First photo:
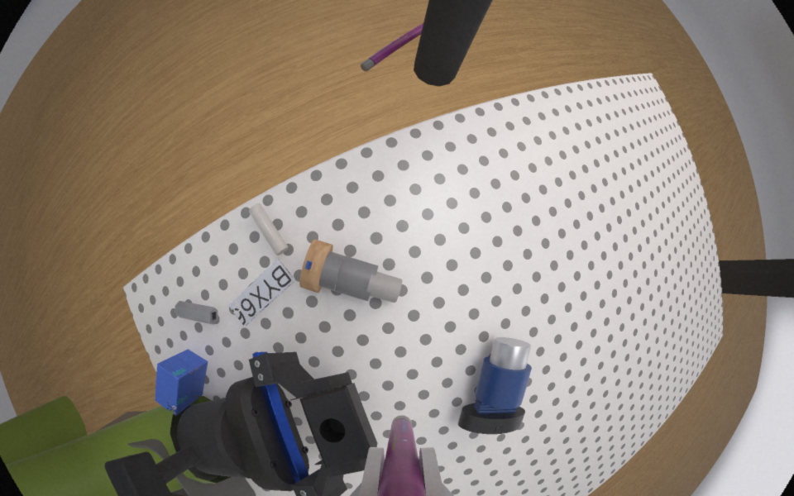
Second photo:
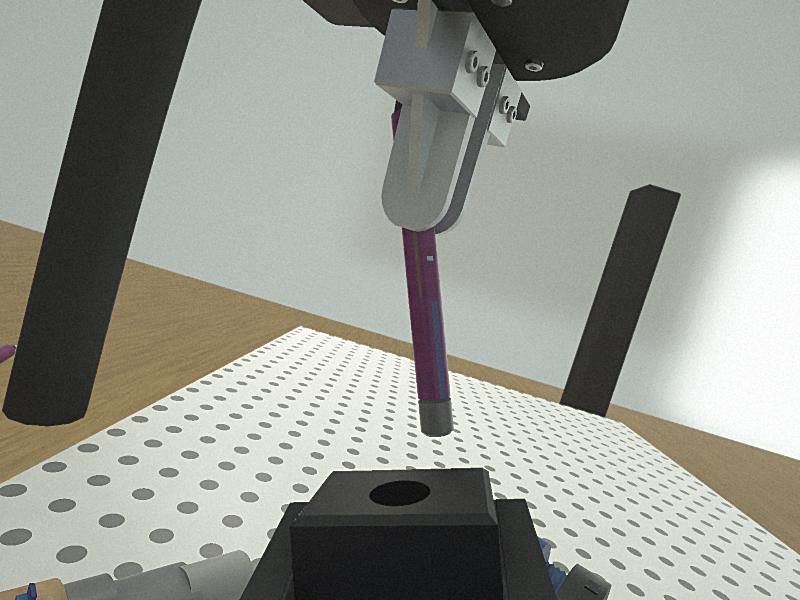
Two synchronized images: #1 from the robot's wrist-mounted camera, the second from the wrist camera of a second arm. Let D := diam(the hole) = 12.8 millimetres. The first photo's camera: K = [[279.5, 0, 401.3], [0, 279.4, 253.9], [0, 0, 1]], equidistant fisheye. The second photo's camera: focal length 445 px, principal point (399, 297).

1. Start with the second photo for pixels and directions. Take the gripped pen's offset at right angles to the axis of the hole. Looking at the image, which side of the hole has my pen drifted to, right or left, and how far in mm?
Right, 10.0 mm
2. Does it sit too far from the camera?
Yes.
